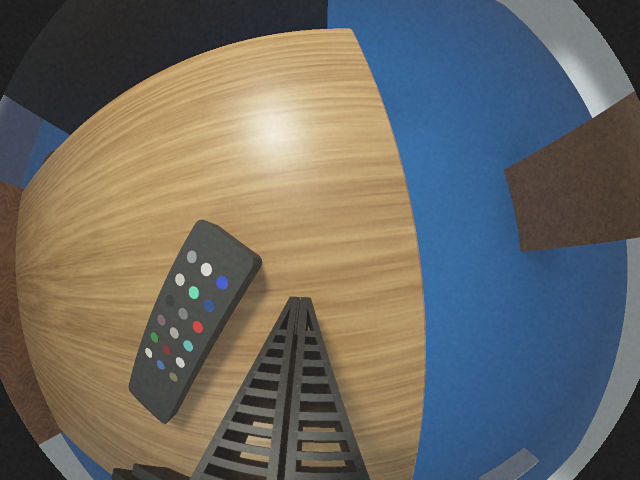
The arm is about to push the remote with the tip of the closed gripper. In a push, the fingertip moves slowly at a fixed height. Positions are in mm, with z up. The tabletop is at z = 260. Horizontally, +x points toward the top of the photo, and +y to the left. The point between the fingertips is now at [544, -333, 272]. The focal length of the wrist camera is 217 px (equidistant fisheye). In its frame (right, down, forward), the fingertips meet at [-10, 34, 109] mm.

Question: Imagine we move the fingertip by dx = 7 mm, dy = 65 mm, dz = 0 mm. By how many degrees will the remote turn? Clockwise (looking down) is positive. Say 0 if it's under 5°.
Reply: -20

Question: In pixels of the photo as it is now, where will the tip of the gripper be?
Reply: [191, 285]

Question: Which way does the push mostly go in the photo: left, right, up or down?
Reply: left

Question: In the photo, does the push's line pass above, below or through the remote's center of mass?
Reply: Above it

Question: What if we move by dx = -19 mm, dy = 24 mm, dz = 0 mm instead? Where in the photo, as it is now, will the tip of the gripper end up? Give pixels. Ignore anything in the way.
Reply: [257, 336]

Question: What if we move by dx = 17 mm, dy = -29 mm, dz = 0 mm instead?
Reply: [357, 272]

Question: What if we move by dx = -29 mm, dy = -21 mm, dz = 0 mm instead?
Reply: [340, 356]
